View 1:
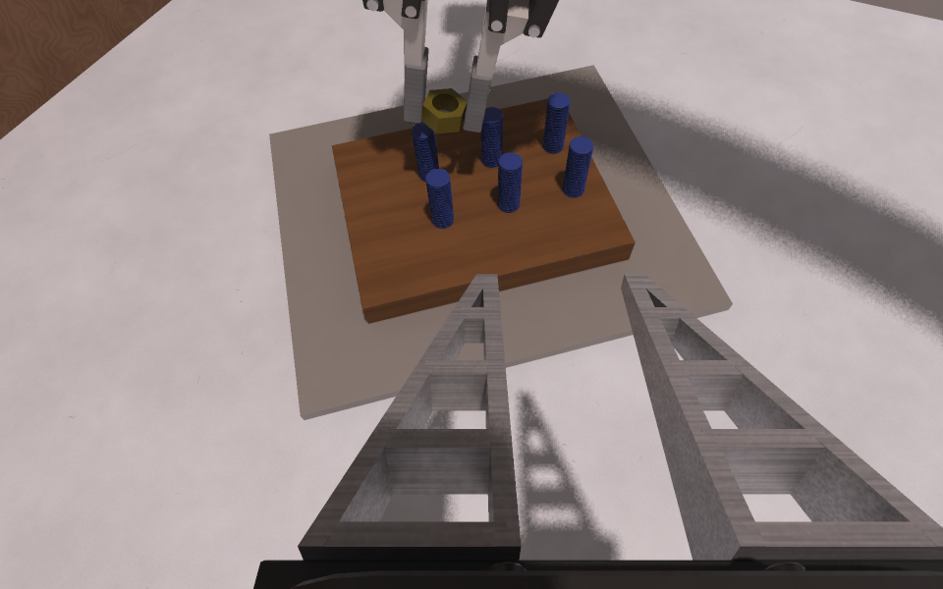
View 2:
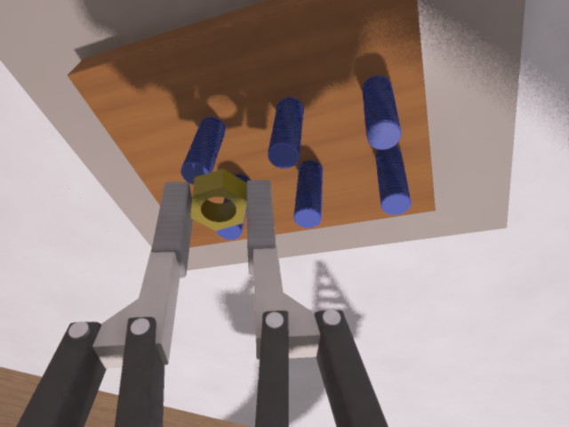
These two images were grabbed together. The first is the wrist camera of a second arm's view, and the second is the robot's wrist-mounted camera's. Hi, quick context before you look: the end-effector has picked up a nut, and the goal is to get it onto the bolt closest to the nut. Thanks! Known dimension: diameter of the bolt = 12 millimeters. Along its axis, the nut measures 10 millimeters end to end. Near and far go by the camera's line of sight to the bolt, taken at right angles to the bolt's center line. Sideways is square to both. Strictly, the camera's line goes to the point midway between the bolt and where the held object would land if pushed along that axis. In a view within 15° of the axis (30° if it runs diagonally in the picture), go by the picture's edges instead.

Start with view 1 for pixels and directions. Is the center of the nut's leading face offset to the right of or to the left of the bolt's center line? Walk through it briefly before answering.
Leading end at (443, 119), bolt at (422, 129)
Gap along the axis ≈ 7.6 mm
Pushed straight on, it lands at (444, 130)
Its miss has a component of 21.5 px to the right
Scale that way ≈ 1.97 px/mm
Offset = 21.5 / 1.97 = 10.9 mm
Final answer: right
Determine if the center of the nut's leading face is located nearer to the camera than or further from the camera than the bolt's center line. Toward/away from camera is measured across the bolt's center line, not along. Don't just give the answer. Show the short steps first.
View 1: leading end at (443, 119), bolt at (422, 129)
View 2: leading end at (219, 191), bolt at (195, 174)
Let g be the gap along the axis, d the offset away from view 1's camera, and s the offset to the right in view 1
s ≈ 10.9 mm
In view 1 it looks 3.5 mm out along the axis: 0.73 g + 0.68 d - 0.02 s = 3.5
In view 2 it looks 2.4 mm out along the axis: 0.68 g - 0.61 d - 0.41 s = 2.4
Solving: g = 7.6 mm, d = -2.7 mm
Final answer: nearer
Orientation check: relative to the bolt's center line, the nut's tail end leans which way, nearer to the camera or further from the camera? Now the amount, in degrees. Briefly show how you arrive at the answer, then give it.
If it were straight, the nut would be seen about 48° from end-on
It's seen about 47° from end-on
Its tail end leans 48 - 47 = 1° nearer to the camera, so its leading end points further from the camera
Final answer: nearer, 1°
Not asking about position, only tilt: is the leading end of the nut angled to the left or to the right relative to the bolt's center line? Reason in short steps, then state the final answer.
Leading end at (443, 119)
10 mm back along its center line: (445, 103)
If it were straight, that would be at (441, 103)
The difference has a component of 3.3 px to the right
At about 2.09 px/mm, that's 3.3 / 2.09 = 1.6 mm
Its tail end leans asin(1.6 / 10) = 9° that way, so its leading end points to the left
Final answer: left
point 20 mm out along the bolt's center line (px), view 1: (418, 97)
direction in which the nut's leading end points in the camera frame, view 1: [-0.12, 0.50, 0.86]
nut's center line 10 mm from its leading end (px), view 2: (218, 209)
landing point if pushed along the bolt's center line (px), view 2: (223, 178)
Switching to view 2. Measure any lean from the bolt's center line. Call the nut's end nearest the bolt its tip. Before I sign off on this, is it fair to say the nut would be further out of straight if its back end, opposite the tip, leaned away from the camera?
No
